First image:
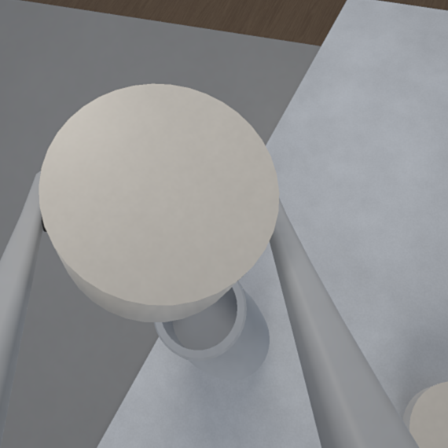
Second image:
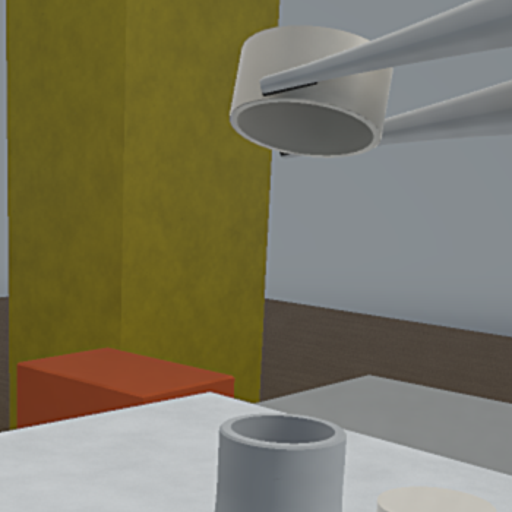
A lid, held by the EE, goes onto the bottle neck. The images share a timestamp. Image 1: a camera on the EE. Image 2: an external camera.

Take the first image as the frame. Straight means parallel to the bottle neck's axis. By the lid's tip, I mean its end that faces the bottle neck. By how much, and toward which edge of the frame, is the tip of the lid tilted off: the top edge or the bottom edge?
3.5° toward the top edge
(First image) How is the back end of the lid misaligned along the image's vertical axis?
Tilted down
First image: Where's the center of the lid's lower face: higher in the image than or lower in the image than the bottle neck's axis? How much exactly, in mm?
higher, 0.4 mm
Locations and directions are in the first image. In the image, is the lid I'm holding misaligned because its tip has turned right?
No
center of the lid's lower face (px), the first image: (155, 218)
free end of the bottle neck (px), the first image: (197, 306)
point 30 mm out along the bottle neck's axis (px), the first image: (179, 289)
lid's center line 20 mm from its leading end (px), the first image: (160, 185)
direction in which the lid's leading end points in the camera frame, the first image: [-0.08, 0.49, 0.87]
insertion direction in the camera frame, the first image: [0.29, 0.52, 0.80]
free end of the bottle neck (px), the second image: (282, 428)
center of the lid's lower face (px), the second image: (304, 130)
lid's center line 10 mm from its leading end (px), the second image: (309, 100)
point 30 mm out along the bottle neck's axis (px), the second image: (287, 339)
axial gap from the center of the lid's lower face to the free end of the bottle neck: 95.6 mm
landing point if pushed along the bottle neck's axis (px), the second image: (287, 419)
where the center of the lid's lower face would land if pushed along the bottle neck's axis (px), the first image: (225, 304)
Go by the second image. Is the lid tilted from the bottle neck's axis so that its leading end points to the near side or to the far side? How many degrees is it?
near side, 20.7°
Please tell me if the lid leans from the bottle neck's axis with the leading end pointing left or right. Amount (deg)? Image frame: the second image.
left, 6.5°
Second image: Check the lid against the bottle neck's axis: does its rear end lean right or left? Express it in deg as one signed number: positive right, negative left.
6.5
